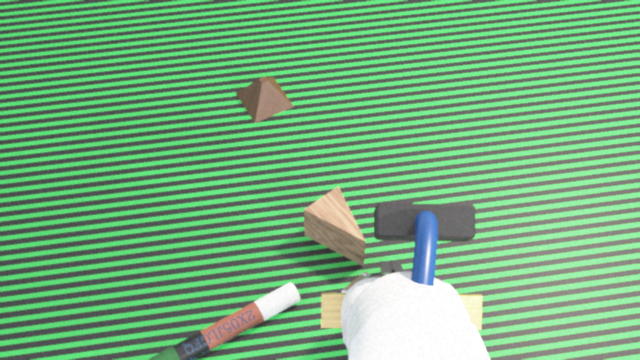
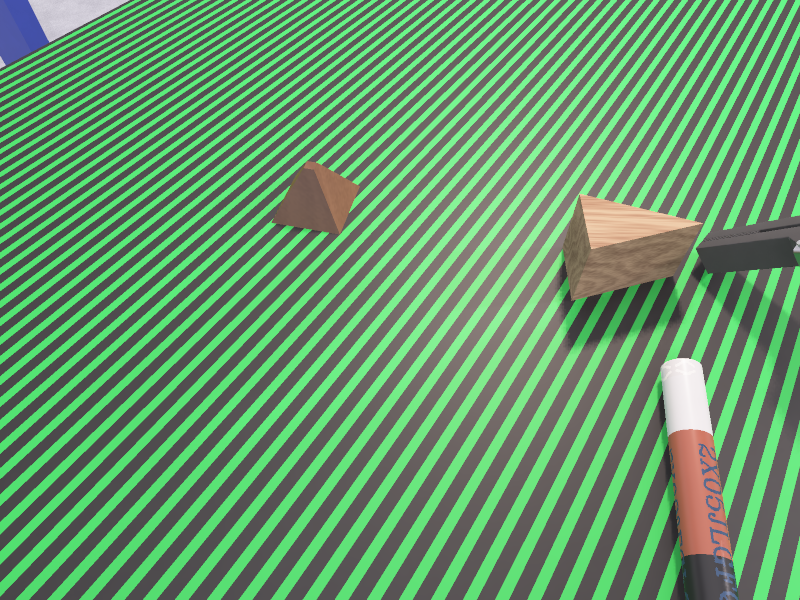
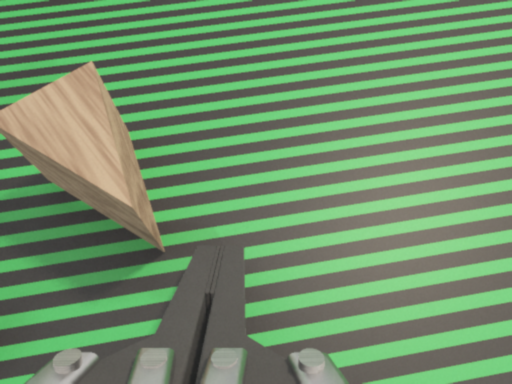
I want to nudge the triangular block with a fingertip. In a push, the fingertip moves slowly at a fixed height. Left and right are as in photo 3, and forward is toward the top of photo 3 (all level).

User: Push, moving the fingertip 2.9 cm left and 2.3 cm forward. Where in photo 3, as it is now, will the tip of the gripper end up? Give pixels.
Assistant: (141, 203)

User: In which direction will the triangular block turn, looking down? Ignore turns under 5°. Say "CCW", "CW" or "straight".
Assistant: CW
